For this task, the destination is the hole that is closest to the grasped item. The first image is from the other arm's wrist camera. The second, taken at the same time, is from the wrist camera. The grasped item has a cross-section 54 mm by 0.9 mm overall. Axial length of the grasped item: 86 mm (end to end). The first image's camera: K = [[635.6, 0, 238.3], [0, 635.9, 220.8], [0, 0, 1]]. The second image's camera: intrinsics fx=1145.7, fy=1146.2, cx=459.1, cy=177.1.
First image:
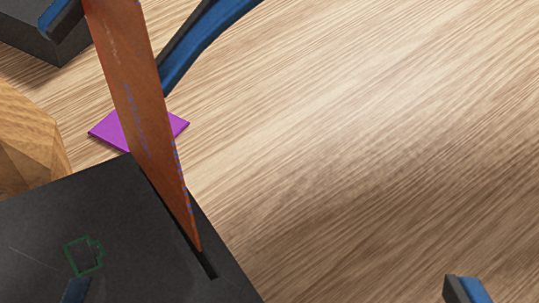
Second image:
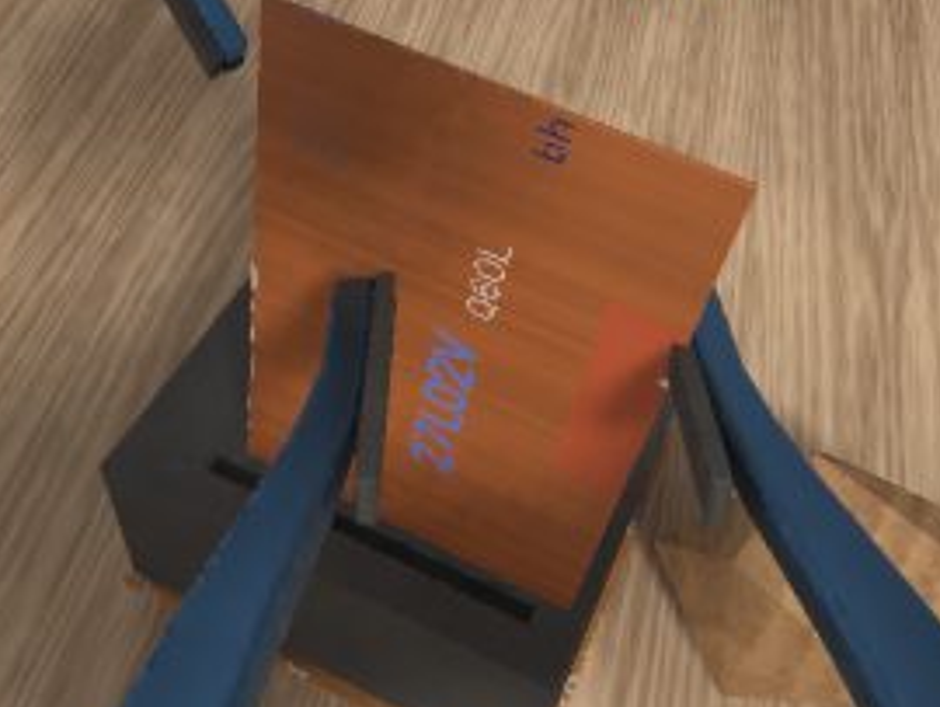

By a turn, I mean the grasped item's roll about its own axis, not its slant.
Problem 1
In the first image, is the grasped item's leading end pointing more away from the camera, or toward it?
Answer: Away
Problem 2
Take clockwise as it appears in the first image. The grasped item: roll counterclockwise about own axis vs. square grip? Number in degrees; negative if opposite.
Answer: -24
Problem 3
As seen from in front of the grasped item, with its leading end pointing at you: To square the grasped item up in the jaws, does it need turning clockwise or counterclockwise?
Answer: Clockwise
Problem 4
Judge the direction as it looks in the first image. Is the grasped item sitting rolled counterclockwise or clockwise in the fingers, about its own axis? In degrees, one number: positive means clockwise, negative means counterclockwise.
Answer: 24
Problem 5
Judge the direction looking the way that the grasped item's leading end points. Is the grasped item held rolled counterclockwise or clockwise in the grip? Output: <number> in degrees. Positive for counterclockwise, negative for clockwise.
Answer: -24
